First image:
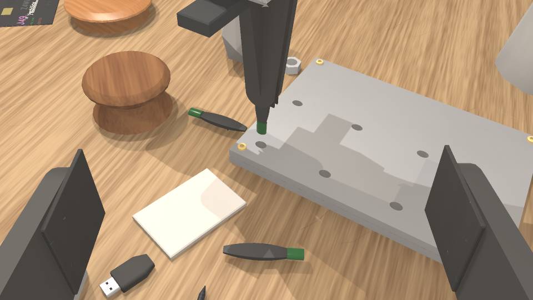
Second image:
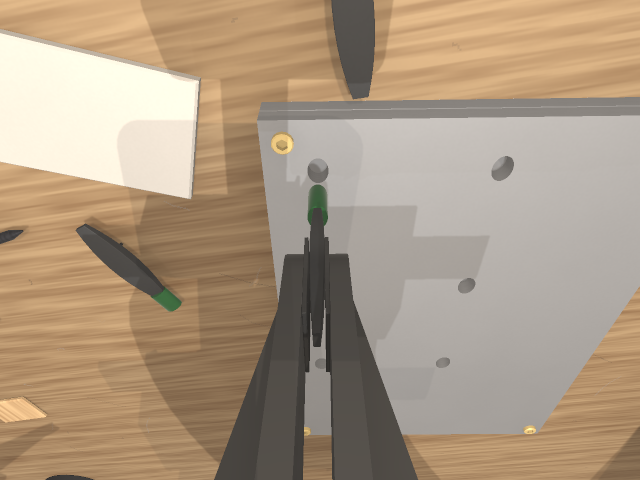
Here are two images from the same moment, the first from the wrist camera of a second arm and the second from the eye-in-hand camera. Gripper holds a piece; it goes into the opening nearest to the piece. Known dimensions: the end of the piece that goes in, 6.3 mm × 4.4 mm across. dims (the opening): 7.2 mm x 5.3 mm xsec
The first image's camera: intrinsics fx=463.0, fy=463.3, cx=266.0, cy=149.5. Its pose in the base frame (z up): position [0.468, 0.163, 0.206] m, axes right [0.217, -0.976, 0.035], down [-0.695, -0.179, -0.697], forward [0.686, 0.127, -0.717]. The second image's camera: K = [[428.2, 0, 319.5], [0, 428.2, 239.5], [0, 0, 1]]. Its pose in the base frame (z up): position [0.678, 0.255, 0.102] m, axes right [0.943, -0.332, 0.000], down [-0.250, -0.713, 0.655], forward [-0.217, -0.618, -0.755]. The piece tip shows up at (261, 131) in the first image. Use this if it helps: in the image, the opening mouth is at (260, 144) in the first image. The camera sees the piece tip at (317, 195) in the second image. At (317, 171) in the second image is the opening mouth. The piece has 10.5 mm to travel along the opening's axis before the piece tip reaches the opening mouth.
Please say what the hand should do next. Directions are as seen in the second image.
It's lined up and straight, so push it straight in.
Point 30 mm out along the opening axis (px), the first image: (262, 106)
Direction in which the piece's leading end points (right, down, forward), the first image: [-0.04, 0.70, 0.72]
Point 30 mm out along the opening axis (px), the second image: (317, 252)
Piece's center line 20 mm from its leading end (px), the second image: (317, 254)
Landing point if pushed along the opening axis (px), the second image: (317, 171)
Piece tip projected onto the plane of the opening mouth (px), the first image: (260, 144)
